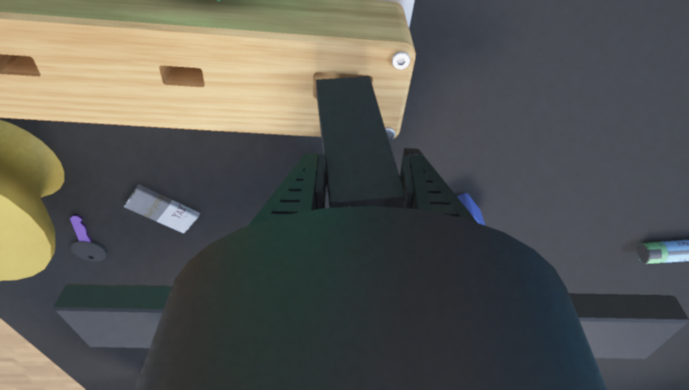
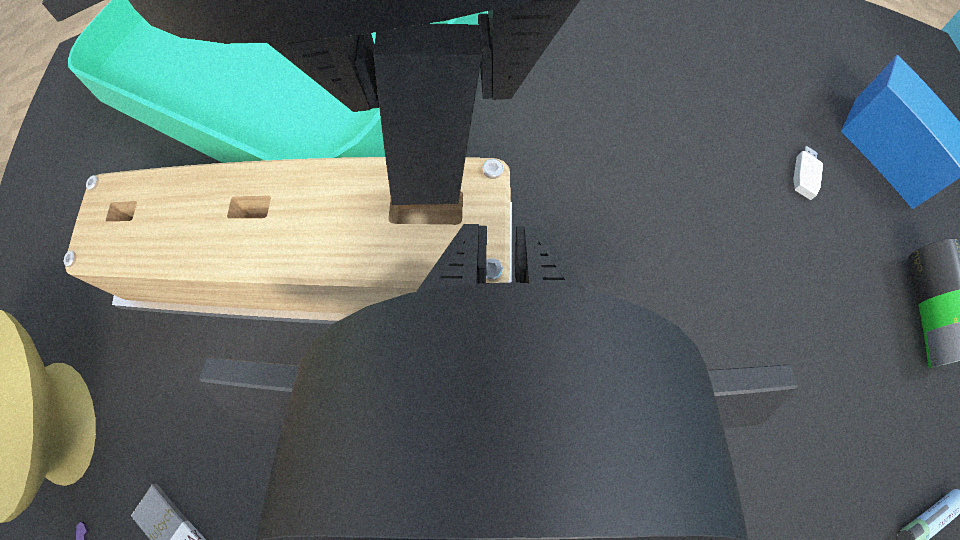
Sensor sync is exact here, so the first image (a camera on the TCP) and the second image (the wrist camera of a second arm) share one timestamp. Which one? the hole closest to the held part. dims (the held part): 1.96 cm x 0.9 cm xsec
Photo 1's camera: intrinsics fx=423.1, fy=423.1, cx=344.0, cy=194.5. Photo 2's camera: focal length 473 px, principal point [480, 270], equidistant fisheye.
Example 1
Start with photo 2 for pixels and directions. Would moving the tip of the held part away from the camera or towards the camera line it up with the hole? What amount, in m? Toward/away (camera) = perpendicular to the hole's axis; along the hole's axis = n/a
0.003 m towards

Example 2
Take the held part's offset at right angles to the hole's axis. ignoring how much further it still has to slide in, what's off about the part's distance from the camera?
it's too far

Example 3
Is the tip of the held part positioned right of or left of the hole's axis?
right

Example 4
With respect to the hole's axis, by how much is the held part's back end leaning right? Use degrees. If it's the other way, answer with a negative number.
6

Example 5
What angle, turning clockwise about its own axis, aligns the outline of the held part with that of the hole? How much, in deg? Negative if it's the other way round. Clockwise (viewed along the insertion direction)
5

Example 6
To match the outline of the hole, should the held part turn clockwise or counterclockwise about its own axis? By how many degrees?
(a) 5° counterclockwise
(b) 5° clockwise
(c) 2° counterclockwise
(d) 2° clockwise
b

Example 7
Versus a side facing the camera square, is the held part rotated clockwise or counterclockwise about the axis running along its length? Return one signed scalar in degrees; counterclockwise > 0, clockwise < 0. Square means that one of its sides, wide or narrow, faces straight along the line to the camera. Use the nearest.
1
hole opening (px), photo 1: [342, 87]
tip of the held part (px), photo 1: [343, 88]
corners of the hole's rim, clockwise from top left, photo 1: [313, 71], [373, 75], [369, 102], [312, 98]
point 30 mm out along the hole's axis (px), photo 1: [342, 136]
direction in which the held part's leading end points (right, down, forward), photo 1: [-0.11, -0.71, 0.70]
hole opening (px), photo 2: [425, 206]
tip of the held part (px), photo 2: [424, 191]
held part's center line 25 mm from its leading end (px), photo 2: [425, 144]
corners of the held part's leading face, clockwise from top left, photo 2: [392, 178], [457, 177], [458, 204], [391, 205]
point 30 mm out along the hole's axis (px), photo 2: [413, 153]
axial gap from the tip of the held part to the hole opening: 0.005 m
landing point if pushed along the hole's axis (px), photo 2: [426, 198]
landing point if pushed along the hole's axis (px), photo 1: [343, 81]

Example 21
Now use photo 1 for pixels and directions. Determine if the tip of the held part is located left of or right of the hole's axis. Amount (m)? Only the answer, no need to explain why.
0.000 m

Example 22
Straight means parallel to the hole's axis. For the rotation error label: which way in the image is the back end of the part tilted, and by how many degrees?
Right, 6°

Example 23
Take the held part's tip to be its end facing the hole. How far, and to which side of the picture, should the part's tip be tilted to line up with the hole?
6° to the right
